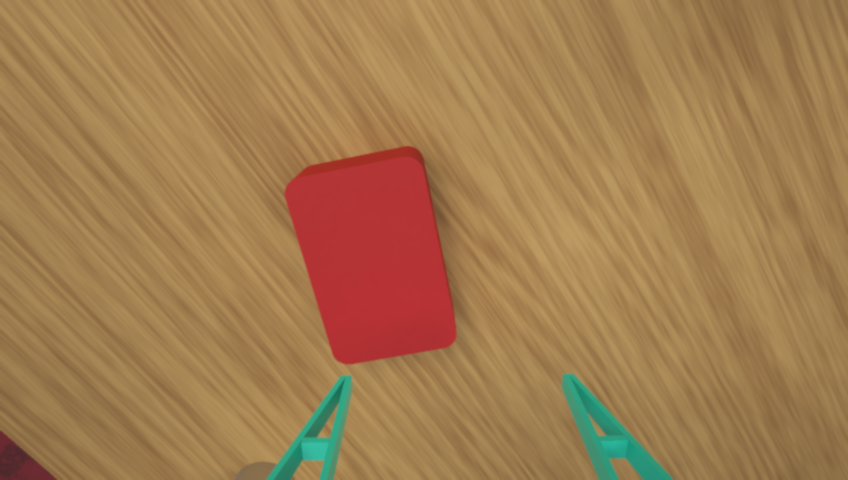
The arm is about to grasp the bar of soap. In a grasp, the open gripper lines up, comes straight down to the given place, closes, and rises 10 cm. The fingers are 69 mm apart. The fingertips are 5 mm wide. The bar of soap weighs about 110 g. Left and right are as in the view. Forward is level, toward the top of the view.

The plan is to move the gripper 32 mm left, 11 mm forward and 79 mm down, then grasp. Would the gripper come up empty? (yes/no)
no
